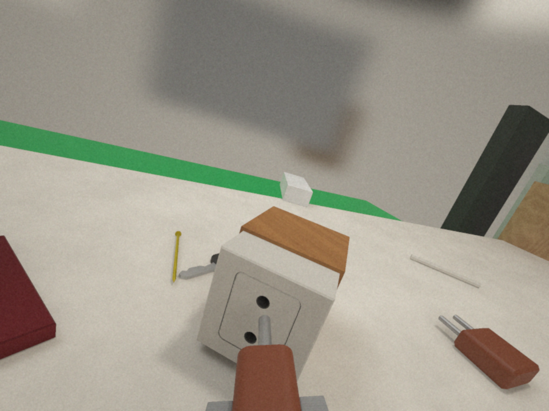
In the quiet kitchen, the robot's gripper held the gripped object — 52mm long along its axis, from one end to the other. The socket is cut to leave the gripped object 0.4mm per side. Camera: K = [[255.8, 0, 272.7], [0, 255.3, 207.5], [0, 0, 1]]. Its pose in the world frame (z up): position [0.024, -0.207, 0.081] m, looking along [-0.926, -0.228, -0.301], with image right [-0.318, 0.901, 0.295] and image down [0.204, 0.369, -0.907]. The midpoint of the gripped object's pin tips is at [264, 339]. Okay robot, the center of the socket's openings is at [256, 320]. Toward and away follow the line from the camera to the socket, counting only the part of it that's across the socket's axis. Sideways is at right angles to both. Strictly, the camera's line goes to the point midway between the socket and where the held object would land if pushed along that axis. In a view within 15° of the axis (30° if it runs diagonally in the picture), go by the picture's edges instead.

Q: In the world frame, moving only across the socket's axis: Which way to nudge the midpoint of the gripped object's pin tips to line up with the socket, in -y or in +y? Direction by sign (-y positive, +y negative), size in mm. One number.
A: 6.7
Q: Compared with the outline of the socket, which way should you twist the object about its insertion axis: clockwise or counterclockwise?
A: Twist it clockwise.
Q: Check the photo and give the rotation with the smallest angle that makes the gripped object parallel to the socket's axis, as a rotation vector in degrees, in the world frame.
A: [0, 3, -22]
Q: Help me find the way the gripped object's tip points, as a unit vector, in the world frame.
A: [-0.93, -0.37, -0.04]
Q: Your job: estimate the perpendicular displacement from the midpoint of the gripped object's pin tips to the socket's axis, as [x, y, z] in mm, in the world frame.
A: [0.0, -6.7, -0.8]
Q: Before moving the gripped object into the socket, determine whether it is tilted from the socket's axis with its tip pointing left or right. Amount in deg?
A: 21 degrees left
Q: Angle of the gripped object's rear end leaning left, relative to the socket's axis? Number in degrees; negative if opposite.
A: -21
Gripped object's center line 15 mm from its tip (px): [265, 375]
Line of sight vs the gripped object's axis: 44 degrees
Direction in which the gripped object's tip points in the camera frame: [-0.05, -0.29, 0.96]
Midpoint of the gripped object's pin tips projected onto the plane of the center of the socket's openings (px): [271, 326]
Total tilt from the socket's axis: 22 degrees
